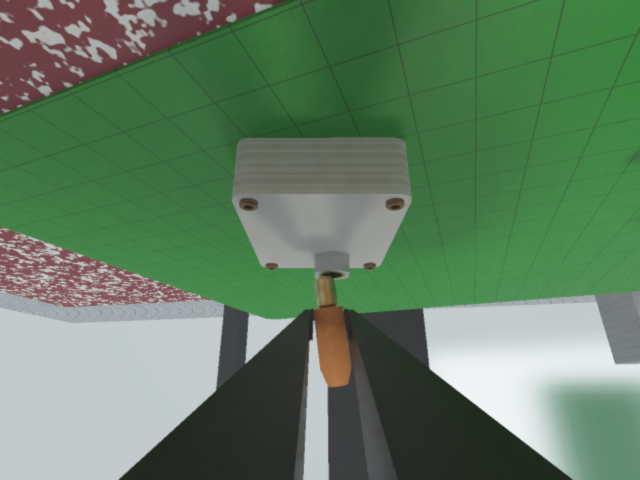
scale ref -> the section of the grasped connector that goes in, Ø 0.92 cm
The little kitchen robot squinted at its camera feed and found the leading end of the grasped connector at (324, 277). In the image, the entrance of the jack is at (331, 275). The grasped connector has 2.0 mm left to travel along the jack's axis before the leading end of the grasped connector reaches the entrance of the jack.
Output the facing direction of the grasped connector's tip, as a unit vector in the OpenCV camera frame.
[-0.13, -0.96, 0.24]
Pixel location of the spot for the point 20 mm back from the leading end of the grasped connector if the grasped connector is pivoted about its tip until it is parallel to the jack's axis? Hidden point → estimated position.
(324, 321)
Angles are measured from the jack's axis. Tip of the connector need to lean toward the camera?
No
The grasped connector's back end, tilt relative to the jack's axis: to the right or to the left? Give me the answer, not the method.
Right
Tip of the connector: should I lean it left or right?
Right.
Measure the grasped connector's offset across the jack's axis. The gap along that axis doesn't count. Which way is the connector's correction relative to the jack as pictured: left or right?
Right
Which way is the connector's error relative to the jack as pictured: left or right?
Left
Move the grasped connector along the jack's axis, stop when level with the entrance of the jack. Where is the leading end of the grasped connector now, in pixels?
(324, 272)
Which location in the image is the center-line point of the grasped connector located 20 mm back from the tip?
(329, 321)
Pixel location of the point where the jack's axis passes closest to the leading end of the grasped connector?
(332, 279)
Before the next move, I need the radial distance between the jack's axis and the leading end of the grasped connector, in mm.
5
